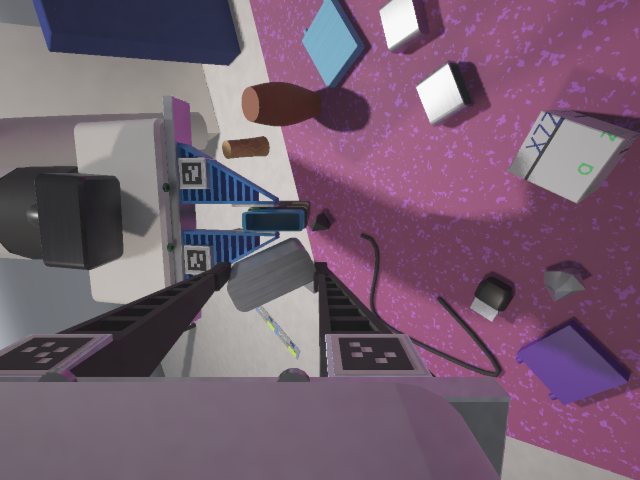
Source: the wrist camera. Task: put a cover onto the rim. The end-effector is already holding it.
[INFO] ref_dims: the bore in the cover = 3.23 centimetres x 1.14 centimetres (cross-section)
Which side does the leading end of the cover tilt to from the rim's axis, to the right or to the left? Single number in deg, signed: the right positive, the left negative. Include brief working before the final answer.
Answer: Leading end at (269, 263)
20 mm back along its center line: (271, 275)
If it were straight, that would be at (263, 273)
The difference has a component of 8.0 px to the right
At about 2.33 px/mm, that's 8.0 / 2.33 = 3.4 mm
Its tail end leans asin(3.4 / 20) = 10° that way, so its leading end points to the left
=> -10
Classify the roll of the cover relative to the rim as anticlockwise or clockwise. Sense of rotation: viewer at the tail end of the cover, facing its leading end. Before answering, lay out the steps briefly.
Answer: Across its leading end, its midline runs from (235, 279) to (303, 248)
Matched to the rim, that would run from (231, 265) to (306, 262)
So it's rolled about 23° anticlockwise
=> Anticlockwise
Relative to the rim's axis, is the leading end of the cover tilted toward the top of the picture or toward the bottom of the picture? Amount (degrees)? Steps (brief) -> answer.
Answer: Leading end at (269, 263)
20 mm back along its center line: (271, 275)
If it were straight, that would be at (263, 273)
The difference has a component of 1.8 px toward the bottom of the picture
At about 2.27 px/mm, that's 1.8 / 2.27 = 0.8 mm
Its tail end leans asin(0.8 / 20) = 2° that way, so its leading end points toward the top of the picture
=> Up, 2 degrees
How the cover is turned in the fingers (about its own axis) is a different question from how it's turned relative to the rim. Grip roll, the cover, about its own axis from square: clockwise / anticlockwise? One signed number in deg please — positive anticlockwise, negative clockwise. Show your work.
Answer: Across its leading end, its midline runs from (235, 279) to (303, 248)
Square in the fingers, that would run from (231, 265) to (306, 262)
So it's rolled about 23° anticlockwise
=> 23
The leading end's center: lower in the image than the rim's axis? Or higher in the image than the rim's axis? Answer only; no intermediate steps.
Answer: Lower
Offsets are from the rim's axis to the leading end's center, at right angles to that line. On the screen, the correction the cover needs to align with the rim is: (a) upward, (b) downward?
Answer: (a) upward
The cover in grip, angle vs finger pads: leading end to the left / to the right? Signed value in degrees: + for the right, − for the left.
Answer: -10
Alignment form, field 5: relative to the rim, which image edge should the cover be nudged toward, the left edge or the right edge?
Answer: Right edge
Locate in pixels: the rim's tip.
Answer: (272, 221)
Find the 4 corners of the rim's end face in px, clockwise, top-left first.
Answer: (241, 212), (302, 212), (303, 231), (242, 231)
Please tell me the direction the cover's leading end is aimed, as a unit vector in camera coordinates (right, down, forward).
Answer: [-0.17, -0.20, 0.96]
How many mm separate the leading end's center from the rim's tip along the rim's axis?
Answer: Unclear from nearly end-on: about 5 to 24 mm. A side view would settle it.
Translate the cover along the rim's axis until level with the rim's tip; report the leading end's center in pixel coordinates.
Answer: (271, 260)
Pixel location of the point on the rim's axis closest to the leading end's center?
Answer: (270, 223)
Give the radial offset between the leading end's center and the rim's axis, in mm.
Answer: 19.7 mm
